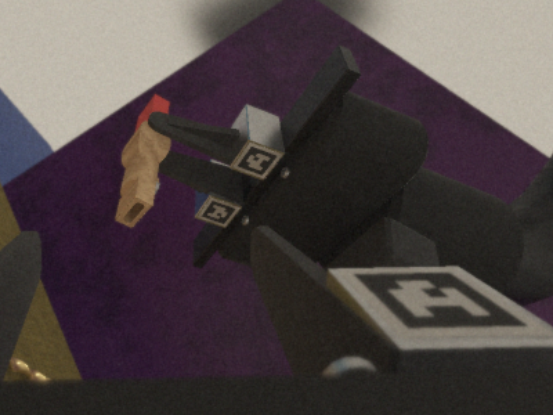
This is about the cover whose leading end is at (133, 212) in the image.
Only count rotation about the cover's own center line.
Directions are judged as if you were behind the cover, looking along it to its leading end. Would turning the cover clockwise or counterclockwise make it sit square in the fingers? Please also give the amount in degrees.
10 deg clockwise
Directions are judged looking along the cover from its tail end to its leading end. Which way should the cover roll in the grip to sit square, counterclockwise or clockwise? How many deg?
10 deg clockwise
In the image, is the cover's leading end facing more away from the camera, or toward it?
Toward
